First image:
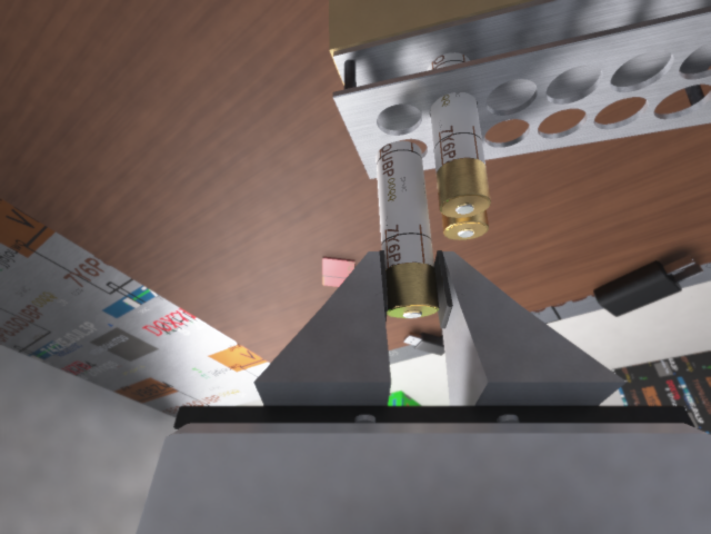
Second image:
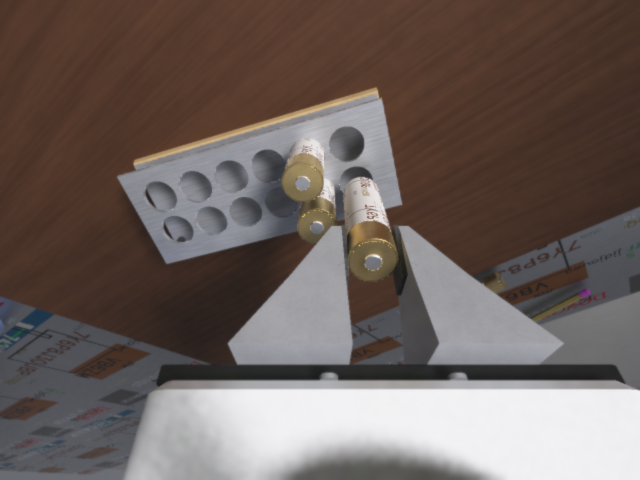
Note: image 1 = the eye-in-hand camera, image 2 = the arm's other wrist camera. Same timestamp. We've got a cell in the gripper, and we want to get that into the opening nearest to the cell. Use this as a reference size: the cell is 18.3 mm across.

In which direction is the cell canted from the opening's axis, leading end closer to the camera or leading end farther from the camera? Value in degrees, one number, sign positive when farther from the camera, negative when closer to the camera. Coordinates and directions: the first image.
0.7
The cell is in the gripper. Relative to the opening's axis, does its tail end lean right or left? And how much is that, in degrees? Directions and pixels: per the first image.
right, 1.5 degrees
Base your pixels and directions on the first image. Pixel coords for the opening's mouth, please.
(399, 120)
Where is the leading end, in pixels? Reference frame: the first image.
(398, 155)
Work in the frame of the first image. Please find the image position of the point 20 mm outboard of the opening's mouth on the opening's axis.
(401, 161)
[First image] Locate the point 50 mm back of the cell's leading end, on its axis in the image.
(408, 271)
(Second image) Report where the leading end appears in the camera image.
(360, 193)
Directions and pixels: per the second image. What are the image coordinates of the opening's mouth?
(356, 182)
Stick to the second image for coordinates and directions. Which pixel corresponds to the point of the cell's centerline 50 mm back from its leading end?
(369, 240)
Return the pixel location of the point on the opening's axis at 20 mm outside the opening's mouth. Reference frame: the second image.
(359, 195)
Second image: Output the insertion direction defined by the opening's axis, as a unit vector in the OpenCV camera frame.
[0.01, -0.47, 0.88]
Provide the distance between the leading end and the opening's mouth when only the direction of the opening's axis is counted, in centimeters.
1.70 cm
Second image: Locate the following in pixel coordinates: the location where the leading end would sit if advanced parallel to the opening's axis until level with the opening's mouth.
(358, 182)
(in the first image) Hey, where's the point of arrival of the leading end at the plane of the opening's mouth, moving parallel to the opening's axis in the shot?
(396, 120)
